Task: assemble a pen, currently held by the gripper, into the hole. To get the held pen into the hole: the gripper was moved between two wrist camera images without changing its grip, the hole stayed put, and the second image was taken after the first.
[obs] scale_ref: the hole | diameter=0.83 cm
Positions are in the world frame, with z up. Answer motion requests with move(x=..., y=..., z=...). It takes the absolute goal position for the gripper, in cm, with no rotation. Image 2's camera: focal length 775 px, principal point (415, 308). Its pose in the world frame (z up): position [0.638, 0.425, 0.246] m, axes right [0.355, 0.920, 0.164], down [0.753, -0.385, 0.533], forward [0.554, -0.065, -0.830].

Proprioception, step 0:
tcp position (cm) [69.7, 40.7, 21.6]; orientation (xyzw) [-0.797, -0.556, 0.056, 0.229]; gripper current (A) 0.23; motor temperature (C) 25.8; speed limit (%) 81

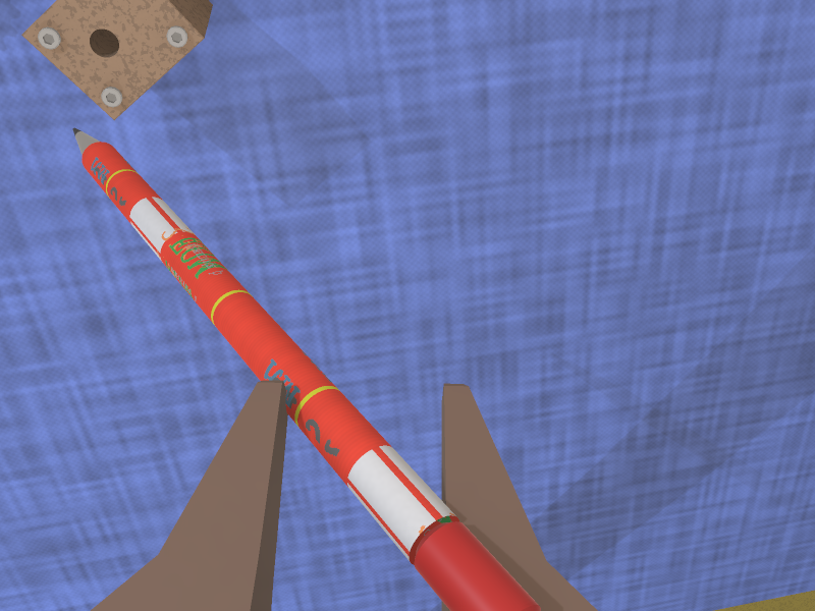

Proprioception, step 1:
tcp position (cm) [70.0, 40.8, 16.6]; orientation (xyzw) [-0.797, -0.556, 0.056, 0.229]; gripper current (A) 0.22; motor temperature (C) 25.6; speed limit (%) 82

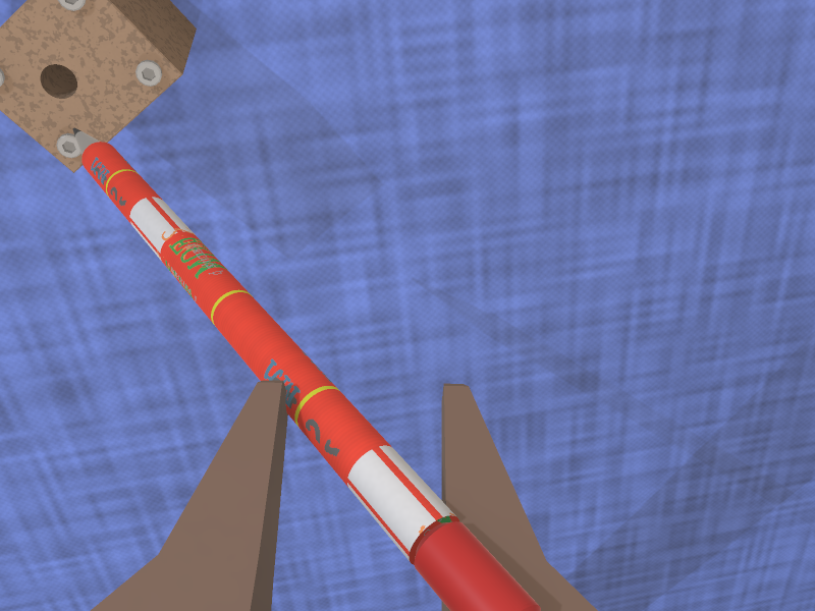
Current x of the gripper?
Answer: 70.0 cm

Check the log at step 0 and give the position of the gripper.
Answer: [69.7, 40.7, 21.6]
